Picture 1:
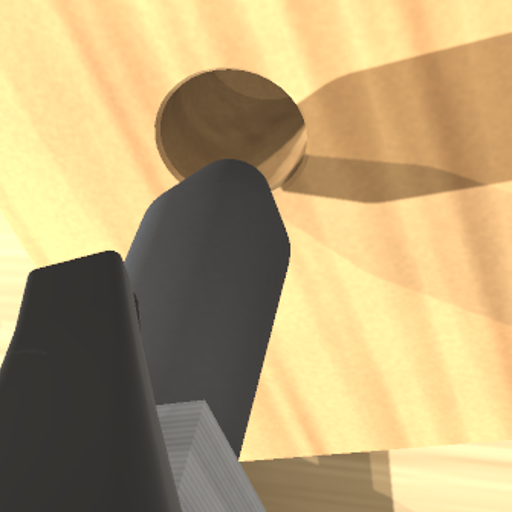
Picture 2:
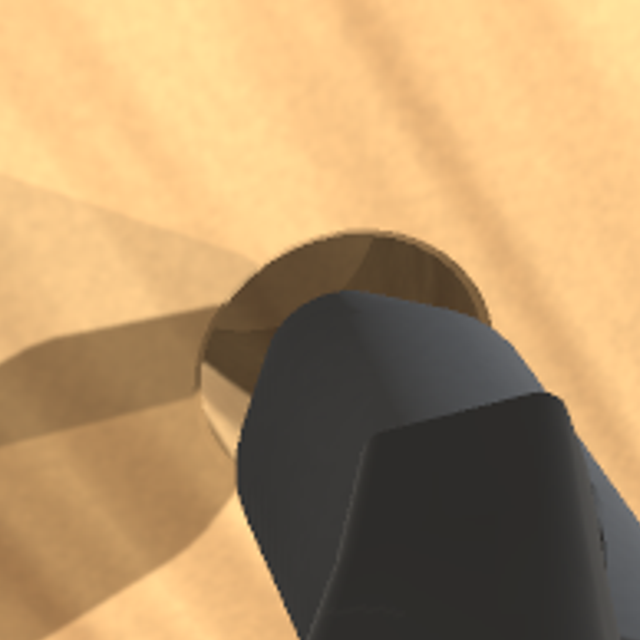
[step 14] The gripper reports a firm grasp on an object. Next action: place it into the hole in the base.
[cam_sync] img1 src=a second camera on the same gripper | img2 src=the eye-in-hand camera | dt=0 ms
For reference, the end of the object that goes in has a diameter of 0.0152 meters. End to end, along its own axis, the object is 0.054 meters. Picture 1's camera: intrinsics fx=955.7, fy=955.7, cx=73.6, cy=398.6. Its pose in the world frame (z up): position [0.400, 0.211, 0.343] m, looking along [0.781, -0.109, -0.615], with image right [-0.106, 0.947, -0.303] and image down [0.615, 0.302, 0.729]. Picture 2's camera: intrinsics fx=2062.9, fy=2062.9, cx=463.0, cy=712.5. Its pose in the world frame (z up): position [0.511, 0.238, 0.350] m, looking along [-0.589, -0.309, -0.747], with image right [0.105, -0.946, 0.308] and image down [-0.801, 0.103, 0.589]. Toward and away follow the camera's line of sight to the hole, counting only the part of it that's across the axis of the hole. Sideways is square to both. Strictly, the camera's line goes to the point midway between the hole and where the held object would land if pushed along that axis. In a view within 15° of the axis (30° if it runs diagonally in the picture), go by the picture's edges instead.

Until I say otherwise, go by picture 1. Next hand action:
Shift the object 1.9 mm left and 3.0 mm towards the camera. Then guide it straight in.
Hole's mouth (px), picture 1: (231, 139)
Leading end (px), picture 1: (231, 191)
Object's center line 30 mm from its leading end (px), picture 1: (161, 399)
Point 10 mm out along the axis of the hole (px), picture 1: (210, 196)
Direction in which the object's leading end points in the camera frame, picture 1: [0.30, -0.73, 0.61]
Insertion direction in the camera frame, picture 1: [0.30, -0.73, 0.61]
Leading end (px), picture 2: (341, 363)
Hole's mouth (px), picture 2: (347, 375)
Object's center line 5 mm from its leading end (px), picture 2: (368, 410)
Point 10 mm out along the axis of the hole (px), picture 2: (400, 469)
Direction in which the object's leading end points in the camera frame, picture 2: [-0.31, -0.59, 0.75]
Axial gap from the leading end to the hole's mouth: 4.3 mm
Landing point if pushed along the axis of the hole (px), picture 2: (319, 325)
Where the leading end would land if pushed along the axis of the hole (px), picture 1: (240, 167)
